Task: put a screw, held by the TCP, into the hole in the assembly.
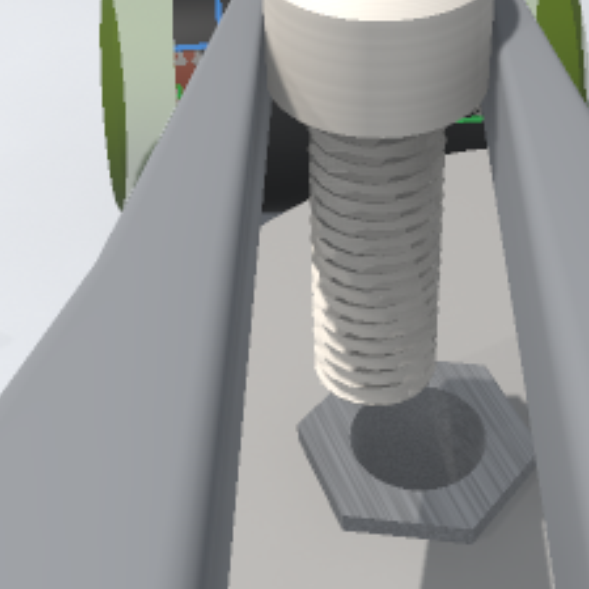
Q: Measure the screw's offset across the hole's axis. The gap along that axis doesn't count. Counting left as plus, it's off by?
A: 4.3 mm
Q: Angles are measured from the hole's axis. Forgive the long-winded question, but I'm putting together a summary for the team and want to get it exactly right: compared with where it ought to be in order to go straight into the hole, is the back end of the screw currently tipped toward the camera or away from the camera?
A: Away
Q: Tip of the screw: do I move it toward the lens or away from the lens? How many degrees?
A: Away from the lens, 2°
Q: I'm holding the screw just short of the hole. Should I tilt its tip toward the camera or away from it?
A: Away from the camera.
